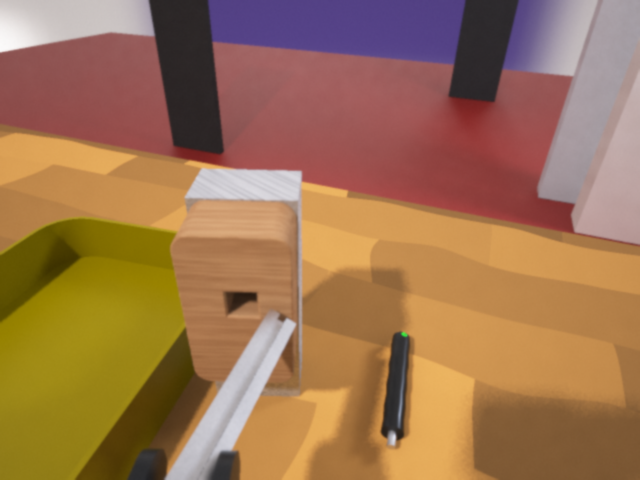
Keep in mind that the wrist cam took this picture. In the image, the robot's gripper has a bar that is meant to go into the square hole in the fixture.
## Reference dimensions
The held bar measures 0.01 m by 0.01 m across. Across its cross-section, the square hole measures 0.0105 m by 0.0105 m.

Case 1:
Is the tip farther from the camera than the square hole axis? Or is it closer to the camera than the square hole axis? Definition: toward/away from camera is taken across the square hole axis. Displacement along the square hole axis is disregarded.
Farther
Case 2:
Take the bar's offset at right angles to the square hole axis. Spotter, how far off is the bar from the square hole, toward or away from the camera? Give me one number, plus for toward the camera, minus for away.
-3.3 mm
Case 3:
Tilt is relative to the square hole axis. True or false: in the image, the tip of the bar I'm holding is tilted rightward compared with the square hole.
True
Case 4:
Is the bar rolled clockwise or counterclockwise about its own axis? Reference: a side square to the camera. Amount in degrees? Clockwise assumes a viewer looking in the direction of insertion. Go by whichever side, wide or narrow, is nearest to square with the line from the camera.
2 deg clockwise
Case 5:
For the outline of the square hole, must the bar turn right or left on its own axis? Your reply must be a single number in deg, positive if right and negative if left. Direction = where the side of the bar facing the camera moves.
-25
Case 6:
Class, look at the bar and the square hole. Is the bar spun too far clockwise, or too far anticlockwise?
clockwise
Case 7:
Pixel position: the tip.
[277, 324]
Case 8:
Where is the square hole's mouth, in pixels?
[242, 305]
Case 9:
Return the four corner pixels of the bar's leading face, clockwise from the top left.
[270, 308], [296, 323], [284, 340], [259, 325]
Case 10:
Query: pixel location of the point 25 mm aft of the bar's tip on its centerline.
[246, 380]
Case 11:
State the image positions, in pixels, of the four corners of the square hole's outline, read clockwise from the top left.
[225, 293], [256, 293], [258, 317], [228, 316]
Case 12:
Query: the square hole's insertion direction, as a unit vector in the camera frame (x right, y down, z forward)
[0.01, -0.55, 0.84]
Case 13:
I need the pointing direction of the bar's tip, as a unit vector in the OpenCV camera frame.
[0.29, -0.49, 0.82]
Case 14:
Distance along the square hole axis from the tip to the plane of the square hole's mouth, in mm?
3.0 mm
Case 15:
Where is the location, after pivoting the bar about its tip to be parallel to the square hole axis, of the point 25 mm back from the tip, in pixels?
[269, 385]
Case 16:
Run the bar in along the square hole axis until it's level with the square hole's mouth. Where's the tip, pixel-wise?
[278, 318]
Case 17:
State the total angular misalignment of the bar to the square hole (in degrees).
16
